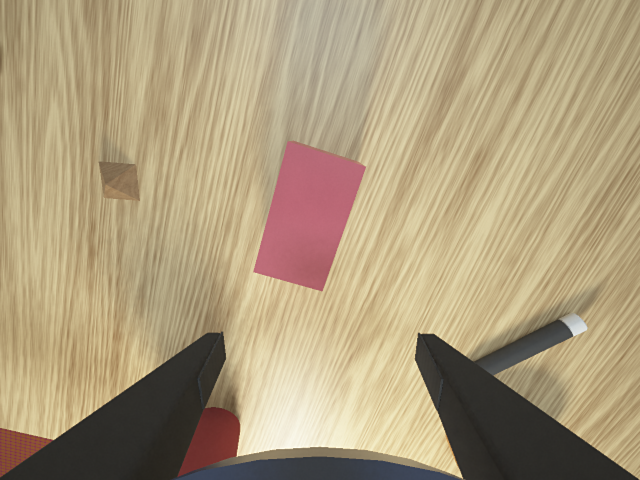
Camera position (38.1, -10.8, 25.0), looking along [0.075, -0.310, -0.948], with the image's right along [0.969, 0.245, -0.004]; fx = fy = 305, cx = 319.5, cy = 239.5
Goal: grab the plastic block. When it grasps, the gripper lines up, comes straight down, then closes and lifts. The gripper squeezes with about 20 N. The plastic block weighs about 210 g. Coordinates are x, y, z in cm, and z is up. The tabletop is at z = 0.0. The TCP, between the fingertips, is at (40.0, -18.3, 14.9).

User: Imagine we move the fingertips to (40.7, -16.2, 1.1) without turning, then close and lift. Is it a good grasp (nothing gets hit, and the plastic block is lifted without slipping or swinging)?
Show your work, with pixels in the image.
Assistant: Open fingertips: (290, 214) and (383, 214)
Their height above the table: 1.1 cm
Way in: a finger hits the plastic block at (285, 234).
Answer: No.

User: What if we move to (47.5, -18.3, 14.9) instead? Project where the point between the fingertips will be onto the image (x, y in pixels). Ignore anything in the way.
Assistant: (498, 383)

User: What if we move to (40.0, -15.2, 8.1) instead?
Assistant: (334, 224)

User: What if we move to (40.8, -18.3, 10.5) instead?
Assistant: (335, 295)

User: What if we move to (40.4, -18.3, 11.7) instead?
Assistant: (328, 305)
